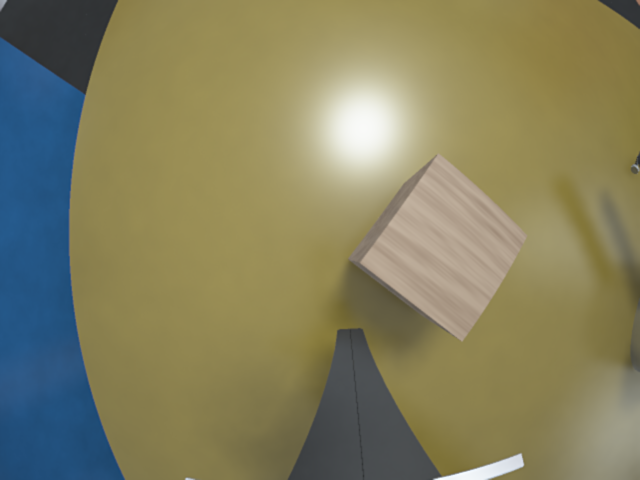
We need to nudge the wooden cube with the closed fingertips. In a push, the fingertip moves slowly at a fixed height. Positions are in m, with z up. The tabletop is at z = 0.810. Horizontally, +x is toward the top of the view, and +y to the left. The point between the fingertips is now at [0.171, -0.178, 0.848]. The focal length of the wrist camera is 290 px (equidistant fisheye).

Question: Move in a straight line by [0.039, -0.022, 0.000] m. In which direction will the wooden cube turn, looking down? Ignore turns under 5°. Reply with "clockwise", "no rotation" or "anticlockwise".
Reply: clockwise
